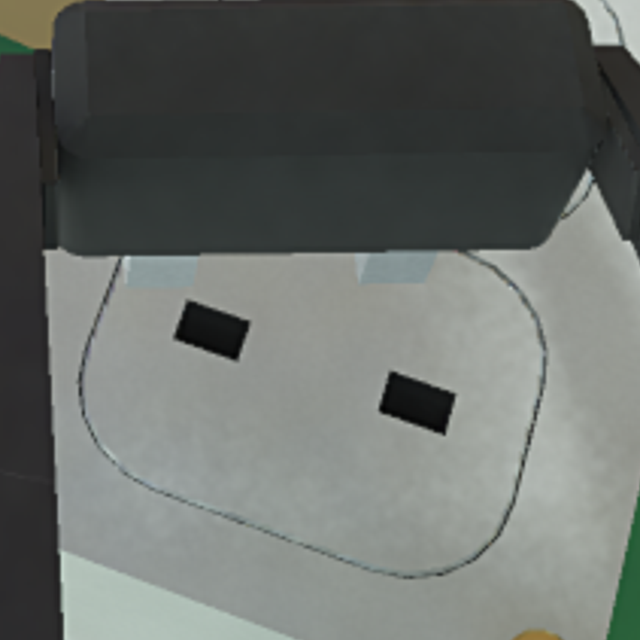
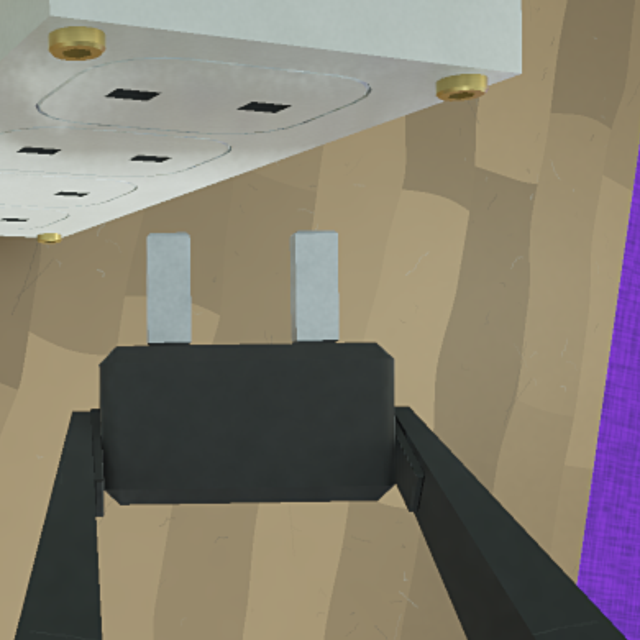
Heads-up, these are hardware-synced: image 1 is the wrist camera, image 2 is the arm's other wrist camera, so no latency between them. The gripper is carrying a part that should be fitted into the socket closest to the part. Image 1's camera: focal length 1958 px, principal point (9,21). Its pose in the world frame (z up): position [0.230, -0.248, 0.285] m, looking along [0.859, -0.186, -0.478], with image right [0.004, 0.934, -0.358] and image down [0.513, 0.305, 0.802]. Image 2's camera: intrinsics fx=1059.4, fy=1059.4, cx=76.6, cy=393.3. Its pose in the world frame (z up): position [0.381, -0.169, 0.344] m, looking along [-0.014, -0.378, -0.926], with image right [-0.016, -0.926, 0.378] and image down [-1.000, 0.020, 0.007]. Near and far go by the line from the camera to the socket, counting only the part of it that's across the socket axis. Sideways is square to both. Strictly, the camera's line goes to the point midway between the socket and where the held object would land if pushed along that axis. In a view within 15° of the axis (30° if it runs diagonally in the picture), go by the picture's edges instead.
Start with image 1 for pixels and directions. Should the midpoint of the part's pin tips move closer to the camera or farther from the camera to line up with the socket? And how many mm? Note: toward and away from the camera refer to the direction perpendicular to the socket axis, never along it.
Closer, 0.2 mm
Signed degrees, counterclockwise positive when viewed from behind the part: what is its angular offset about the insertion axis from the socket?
+21.9
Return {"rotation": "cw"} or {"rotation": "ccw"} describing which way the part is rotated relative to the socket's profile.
{"rotation": "ccw"}
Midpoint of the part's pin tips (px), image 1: (273,268)
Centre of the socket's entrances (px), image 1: (313,366)
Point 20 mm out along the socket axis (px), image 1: (341,289)
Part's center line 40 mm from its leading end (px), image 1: (330,59)
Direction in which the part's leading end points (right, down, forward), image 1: [0.00, 0.51, 0.86]
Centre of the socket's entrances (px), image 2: (200,101)
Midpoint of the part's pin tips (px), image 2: (240,233)
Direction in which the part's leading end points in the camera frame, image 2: [-0.02, -1.00, -0.01]
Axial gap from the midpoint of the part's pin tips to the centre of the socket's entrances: 19.1 mm
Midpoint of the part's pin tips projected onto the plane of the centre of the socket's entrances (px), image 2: (238,105)
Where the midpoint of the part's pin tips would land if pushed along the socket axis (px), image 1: (252,343)
